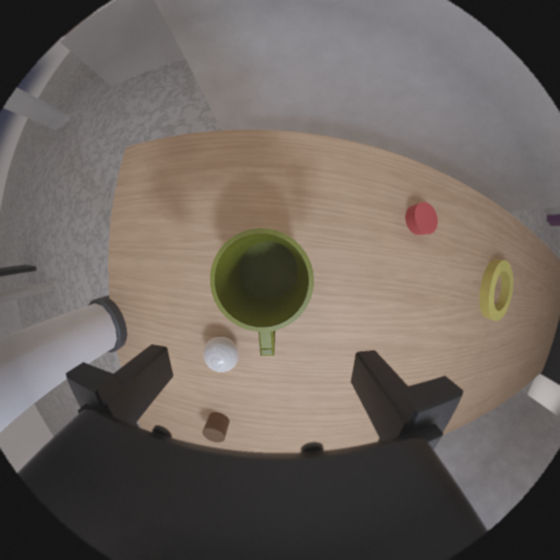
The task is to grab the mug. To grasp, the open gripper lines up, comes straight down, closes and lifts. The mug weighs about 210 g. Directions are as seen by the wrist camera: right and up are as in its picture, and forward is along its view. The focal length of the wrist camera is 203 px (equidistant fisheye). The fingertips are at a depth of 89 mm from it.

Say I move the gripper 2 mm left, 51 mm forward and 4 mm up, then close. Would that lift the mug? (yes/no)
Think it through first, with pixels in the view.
Open fingertips: (202, 331) and (326, 333)
Their height above the table: 98 mm
Way in: clear.
Between the pads: nothing. They close 2 mm short of it.
Answer: no
